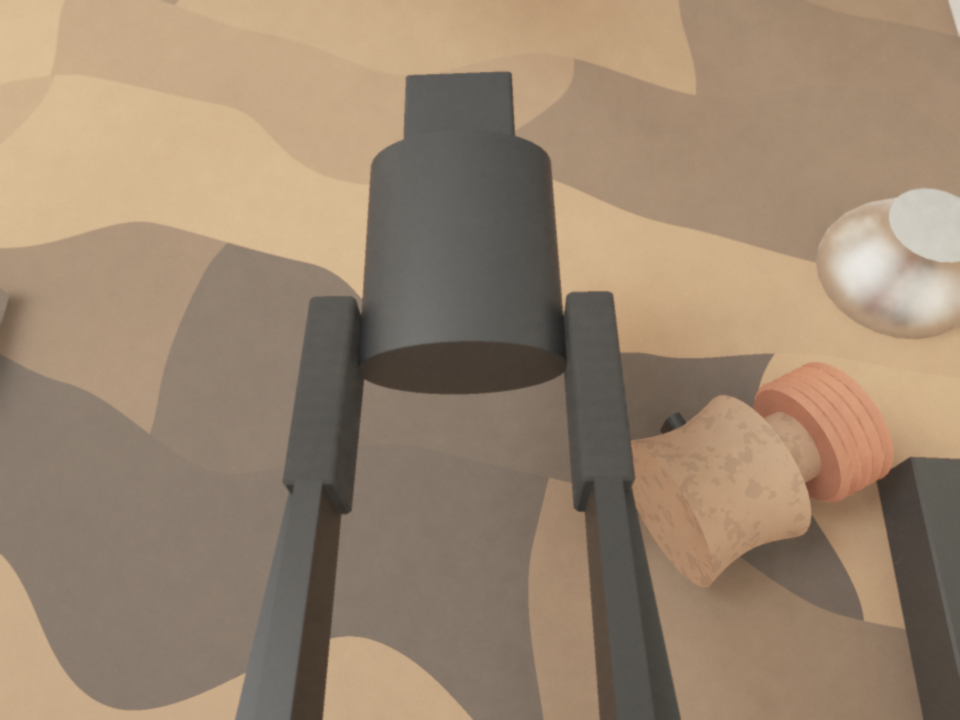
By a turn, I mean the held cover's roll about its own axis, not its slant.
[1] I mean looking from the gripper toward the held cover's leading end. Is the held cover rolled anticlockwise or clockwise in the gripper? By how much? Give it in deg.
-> 0°
